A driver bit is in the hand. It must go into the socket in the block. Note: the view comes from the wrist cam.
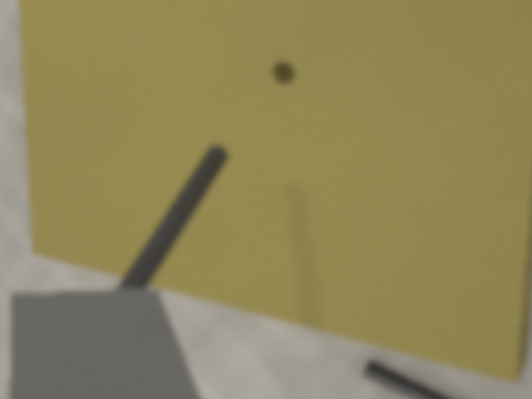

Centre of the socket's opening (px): (283, 73)
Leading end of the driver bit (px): (217, 154)
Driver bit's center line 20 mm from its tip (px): (170, 227)
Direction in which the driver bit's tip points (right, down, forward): [0.44, -0.39, 0.81]
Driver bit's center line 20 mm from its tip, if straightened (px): (151, 213)
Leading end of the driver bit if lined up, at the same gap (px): (196, 148)
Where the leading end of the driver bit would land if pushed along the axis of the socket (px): (303, 77)
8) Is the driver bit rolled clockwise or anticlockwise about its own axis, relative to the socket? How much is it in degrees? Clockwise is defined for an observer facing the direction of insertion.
Can't tell exactly from this view: somewhere between 4° clockwise and 36° anticlockwise. A closer look or another angle would help.
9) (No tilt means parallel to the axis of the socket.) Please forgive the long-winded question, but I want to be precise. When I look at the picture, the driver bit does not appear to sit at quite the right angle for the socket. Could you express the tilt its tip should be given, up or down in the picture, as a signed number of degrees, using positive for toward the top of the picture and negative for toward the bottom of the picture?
-4°
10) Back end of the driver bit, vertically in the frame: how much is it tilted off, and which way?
4°, down
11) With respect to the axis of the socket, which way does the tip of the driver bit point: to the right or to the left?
Left
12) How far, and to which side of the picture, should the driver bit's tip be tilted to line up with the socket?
8° to the right
